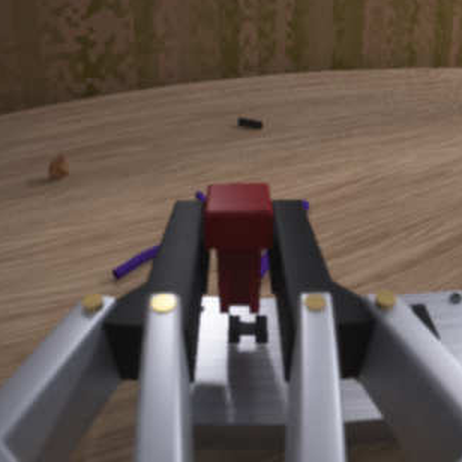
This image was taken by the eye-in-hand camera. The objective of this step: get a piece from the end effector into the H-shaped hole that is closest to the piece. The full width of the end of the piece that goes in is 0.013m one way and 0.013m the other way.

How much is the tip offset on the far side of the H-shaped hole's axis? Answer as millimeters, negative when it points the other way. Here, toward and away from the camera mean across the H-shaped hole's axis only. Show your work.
Tip at (239, 301), H-shaped hole at (247, 328)
Gap along the axis ≈ 12.2 mm
Pushed straight in, it lands at (239, 326)
Its miss has a component of 2.1 px away from the camera
Scale that way ≈ 2.01 px/mm
Offset = 2.1 / 2.01 = 1.0 mm
So: +1.0
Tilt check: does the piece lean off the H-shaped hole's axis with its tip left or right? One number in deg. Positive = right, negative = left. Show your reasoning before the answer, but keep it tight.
Tip at (239, 301)
30 mm back along its center line: (238, 225)
If it were straight, that would be at (239, 224)
The difference has a component of 0.9 px left
At about 3.42 px/mm, that's 0.9 / 3.42 = 0.3 mm
Its top leans asin(0.3 / 30) = 1° that way, so its tip points right
So: +1
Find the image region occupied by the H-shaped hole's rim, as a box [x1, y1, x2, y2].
[226, 314, 268, 343]
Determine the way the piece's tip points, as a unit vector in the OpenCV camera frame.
[0.03, 0.88, 0.47]
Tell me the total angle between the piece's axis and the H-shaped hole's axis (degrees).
1°
